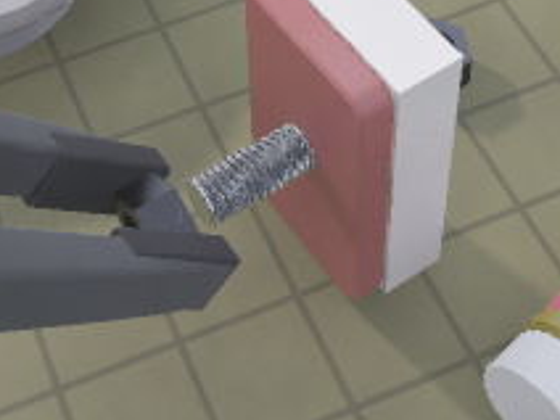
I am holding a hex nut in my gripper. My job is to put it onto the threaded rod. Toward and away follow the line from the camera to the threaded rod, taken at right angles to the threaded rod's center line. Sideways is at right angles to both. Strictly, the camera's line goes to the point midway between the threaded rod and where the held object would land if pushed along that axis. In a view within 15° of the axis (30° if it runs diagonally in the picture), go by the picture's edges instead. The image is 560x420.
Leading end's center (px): (178, 215)
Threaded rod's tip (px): (199, 204)
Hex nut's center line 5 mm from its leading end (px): (158, 227)
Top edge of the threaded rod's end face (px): (186, 181)
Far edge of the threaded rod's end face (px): (193, 207)
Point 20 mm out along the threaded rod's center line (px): (121, 250)
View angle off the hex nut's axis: 76°
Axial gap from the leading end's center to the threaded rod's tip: 5.4 mm
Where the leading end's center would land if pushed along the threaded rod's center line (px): (199, 203)
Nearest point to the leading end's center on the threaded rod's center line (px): (178, 216)
